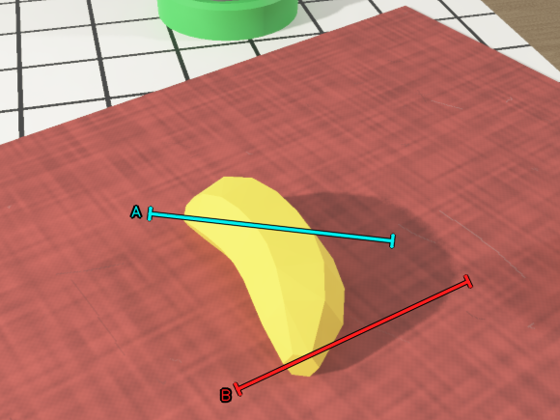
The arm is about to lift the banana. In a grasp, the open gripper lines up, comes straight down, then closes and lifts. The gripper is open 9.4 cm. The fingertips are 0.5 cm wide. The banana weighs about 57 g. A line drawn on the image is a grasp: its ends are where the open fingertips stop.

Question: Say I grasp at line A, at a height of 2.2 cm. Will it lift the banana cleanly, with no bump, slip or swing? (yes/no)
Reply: no
